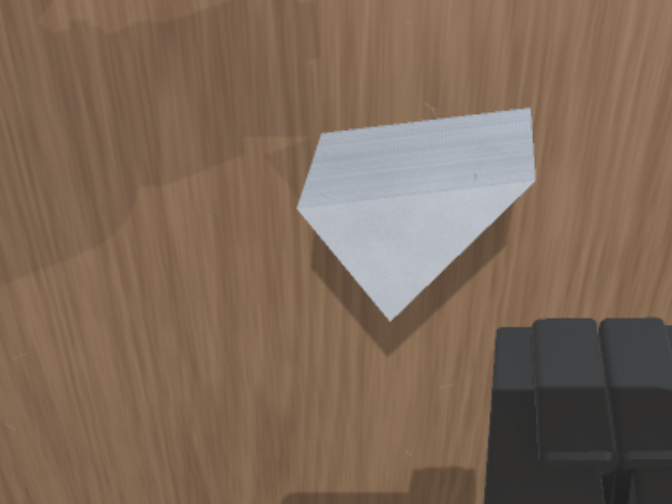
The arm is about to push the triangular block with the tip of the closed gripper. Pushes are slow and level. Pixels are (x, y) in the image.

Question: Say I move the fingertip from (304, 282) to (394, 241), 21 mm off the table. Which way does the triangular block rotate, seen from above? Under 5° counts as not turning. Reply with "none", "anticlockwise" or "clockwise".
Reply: anticlockwise
